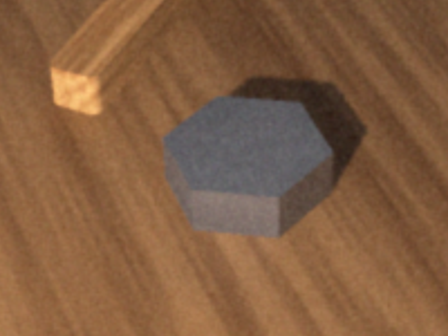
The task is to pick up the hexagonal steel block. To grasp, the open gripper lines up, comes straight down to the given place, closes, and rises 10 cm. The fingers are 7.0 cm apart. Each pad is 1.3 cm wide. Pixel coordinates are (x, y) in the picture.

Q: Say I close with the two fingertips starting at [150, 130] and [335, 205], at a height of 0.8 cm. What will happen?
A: It's held firmly, and lifts cleanly.
